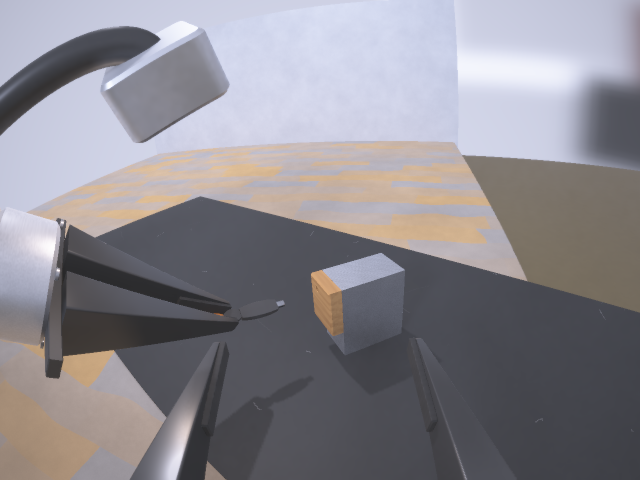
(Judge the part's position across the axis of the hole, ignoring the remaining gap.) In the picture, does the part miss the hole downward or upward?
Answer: It misses downward in the picture.

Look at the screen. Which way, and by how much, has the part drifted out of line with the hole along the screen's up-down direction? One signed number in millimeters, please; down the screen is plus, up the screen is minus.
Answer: +2.5 mm

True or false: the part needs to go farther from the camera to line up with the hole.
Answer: False

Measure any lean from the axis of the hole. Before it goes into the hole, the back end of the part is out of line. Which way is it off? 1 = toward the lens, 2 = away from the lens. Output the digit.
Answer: 1

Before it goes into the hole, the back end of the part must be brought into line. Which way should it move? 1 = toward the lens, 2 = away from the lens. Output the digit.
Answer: 2
